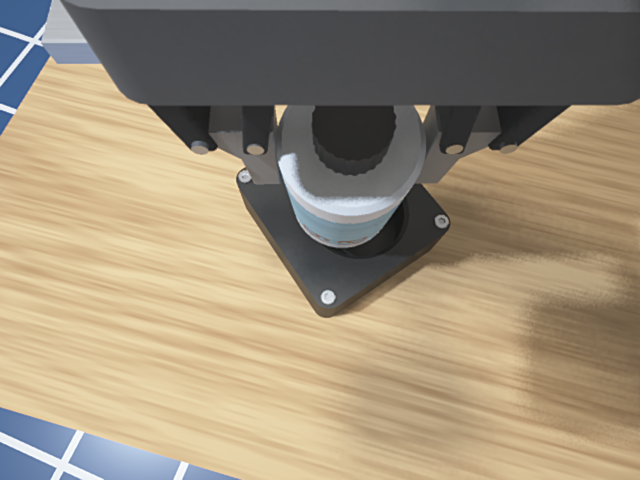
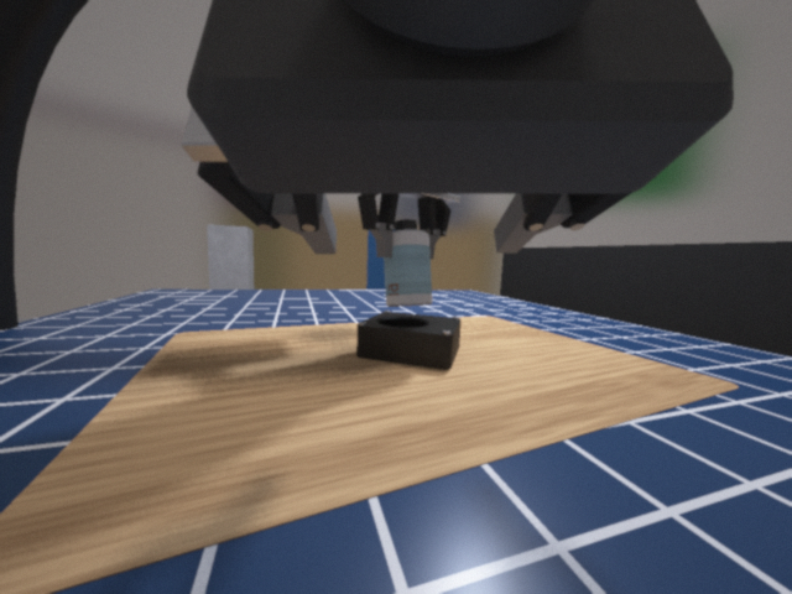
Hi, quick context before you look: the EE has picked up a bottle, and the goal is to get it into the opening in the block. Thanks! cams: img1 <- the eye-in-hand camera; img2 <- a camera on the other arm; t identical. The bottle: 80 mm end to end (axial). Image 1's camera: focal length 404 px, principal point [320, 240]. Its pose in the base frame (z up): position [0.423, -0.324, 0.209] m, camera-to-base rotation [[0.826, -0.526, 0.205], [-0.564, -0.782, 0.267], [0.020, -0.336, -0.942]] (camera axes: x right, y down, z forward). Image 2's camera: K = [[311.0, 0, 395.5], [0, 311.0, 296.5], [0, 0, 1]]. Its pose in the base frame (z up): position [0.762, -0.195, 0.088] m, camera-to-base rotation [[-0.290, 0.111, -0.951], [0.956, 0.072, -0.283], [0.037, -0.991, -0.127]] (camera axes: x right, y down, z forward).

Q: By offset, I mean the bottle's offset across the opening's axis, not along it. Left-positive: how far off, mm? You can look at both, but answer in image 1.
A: 8.3 mm
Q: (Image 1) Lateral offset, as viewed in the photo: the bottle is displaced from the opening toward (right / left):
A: Left
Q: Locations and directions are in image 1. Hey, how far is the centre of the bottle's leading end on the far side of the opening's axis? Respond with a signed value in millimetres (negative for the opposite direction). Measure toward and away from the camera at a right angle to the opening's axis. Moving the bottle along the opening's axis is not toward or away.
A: -3.4
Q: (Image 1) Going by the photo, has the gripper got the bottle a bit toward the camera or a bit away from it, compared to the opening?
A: A bit toward the camera, 3.4 mm.
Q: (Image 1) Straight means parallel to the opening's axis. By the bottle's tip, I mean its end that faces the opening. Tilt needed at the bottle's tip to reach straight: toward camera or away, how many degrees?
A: Toward, 11°
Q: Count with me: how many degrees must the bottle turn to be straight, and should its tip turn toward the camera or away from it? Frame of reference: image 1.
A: 11 degrees, toward the camera.
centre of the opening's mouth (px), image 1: [357, 209]
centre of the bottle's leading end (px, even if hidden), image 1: [341, 200]
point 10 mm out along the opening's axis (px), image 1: [360, 201]
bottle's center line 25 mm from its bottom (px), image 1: [344, 184]
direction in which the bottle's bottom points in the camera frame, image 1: [0.01, 0.16, 0.99]
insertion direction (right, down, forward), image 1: [-0.02, 0.34, 0.94]
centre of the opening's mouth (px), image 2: [402, 321]
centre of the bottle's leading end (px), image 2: [409, 305]
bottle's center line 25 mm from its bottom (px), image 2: [408, 279]
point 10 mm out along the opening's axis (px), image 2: [403, 310]
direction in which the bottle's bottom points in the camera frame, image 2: [0.05, 1.00, -0.04]
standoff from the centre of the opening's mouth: 13.8 mm
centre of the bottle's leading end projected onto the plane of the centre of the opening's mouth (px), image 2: [408, 320]
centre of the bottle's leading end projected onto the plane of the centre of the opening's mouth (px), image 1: [339, 212]
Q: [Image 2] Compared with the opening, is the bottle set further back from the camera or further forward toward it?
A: Further back
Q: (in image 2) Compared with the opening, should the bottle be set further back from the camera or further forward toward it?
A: Further forward
